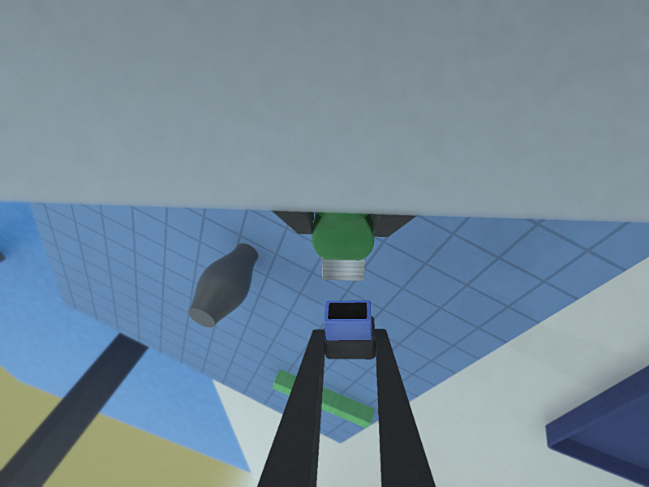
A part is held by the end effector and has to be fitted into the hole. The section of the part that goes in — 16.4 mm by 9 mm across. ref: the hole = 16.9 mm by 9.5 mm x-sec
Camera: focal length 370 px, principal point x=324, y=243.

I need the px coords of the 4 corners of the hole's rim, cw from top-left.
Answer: x=329, y=302, x=366, y=302, x=367, y=318, x=327, y=319

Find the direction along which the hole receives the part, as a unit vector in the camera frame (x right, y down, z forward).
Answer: [0.10, 0.79, 0.60]

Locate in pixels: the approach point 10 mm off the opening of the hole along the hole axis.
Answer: x=346, y=294

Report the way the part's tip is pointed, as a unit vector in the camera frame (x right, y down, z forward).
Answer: [0.04, 0.69, 0.72]

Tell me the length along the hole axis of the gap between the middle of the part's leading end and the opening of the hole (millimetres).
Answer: 22 mm

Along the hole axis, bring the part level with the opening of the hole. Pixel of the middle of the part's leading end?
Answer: x=346, y=310

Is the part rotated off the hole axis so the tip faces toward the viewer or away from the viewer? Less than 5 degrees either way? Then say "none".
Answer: away

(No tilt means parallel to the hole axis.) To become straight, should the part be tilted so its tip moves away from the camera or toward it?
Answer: It should be tilted so its tip moves toward the camera.

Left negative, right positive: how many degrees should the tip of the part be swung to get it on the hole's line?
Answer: 3°

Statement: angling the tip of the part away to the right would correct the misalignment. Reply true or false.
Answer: true

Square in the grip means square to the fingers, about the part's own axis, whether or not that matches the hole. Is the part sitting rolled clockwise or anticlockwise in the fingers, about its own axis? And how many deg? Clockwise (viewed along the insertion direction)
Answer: 0 degrees

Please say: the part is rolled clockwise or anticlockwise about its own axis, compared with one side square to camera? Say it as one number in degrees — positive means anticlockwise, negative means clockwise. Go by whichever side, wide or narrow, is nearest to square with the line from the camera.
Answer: -2
